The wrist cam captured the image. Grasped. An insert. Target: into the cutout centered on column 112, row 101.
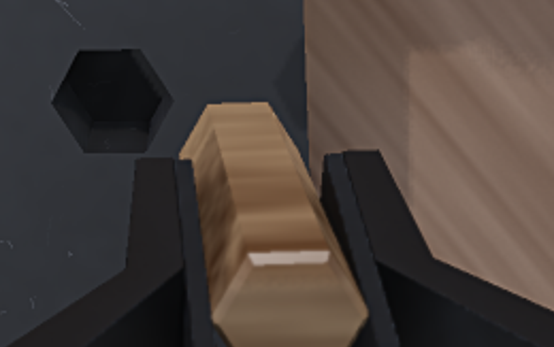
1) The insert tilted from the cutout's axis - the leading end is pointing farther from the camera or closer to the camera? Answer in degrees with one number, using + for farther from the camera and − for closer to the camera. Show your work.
Leading end at (237, 149)
30 mm back along its center line: (271, 257)
If it were straight, that would be at (244, 252)
The difference has a component of 2.3 px farther from the camera
At about 7.86 px/mm, that's 2.3 / 7.86 = 0.3 mm
Its rear end leans asin(0.3 / 30) = 1° that way, so its leading end points closer to the camera
Answer: -1

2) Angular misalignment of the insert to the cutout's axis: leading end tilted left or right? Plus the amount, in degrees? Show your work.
Leading end at (237, 149)
30 mm back along its center line: (271, 257)
If it were straight, that would be at (244, 252)
The difference has a component of 26.7 px right
At about 8.44 px/mm, that's 26.7 / 8.44 = 3.2 mm
Its rear end leans asin(3.2 / 30) = 6° that way, so its leading end points left
Answer: 6° left

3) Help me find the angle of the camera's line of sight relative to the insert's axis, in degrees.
25

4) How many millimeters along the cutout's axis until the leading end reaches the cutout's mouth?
14.5 mm

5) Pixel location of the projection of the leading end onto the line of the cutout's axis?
(103, 137)

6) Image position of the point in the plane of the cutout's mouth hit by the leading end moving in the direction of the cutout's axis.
(235, 113)
